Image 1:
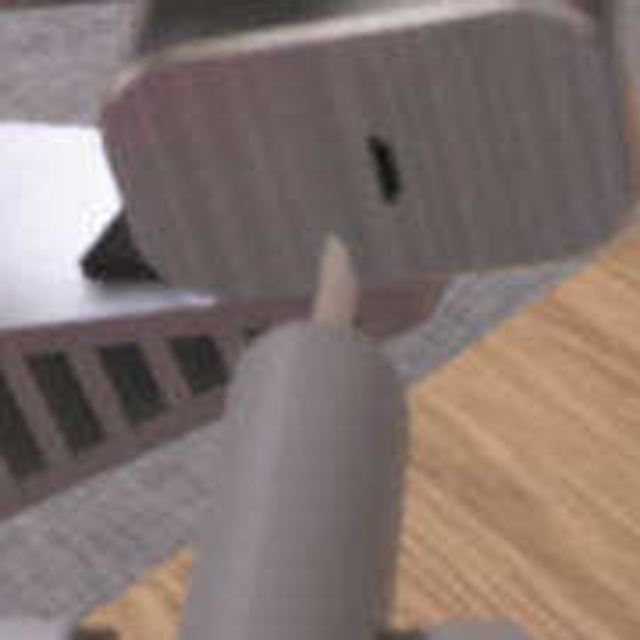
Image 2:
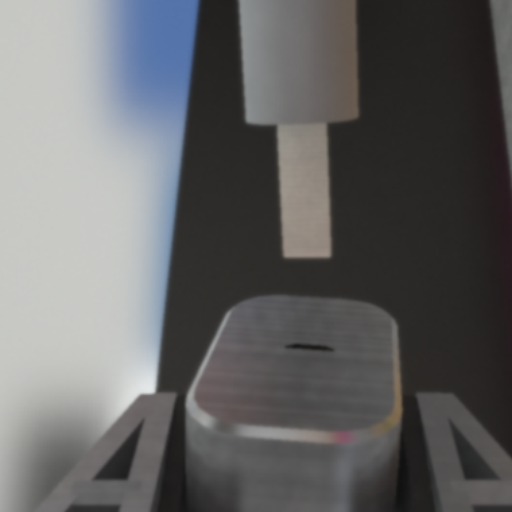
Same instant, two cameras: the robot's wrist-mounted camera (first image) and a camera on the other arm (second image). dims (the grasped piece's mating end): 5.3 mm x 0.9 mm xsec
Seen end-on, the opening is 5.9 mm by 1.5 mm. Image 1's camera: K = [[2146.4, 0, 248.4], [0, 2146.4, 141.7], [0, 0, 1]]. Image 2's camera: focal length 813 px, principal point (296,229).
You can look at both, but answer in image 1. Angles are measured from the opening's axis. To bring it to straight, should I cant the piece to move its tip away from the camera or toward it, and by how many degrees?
Tip toward the camera, 5°
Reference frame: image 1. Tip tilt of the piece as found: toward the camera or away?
As found, the tip is tilted 5° away from the camera.
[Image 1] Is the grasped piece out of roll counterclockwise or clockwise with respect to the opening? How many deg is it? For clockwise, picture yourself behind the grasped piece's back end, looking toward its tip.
0°
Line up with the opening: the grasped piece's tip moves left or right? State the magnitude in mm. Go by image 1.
Right, 1.8 mm
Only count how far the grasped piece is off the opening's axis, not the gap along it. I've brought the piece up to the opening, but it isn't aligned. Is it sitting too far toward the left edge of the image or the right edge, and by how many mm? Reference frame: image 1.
The left edge, 1.8 mm
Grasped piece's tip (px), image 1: (344,267)
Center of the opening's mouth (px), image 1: (386,168)
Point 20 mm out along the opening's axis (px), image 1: (360,350)
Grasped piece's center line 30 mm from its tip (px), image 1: (295,569)
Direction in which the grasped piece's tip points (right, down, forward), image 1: [0.12, -0.48, 0.87]
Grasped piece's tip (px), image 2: (307,256)
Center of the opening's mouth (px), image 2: (309,347)
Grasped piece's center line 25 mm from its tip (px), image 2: (298,25)
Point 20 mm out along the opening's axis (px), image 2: (316,180)
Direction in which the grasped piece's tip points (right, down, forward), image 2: [0.04, 0.97, 0.24]
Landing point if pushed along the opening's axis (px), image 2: (304,352)
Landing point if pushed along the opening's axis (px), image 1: (360,165)
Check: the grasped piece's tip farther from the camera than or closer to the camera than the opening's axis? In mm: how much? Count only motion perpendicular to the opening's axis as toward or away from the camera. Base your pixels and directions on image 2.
Closer, 1.7 mm
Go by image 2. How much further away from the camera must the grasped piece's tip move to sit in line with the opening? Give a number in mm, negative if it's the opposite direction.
1.7
